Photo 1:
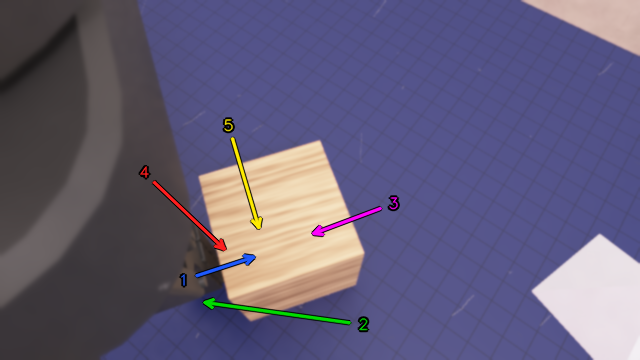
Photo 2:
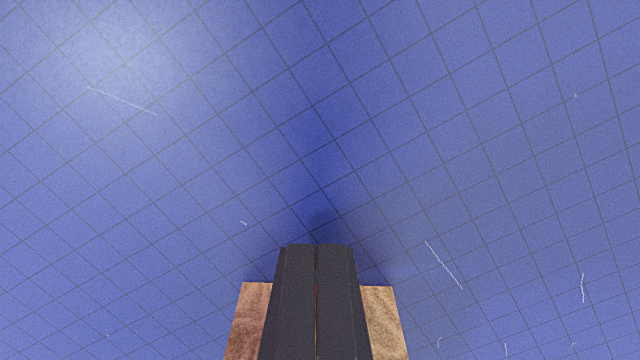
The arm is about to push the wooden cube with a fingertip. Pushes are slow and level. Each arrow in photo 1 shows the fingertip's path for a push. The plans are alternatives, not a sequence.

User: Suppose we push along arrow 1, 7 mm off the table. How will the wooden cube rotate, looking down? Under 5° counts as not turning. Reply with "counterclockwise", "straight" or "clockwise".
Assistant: straight

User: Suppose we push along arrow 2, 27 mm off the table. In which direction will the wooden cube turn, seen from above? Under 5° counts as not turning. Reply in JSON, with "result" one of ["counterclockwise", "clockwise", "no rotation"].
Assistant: {"result": "clockwise"}

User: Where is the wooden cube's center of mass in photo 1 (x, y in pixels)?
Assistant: (283, 234)
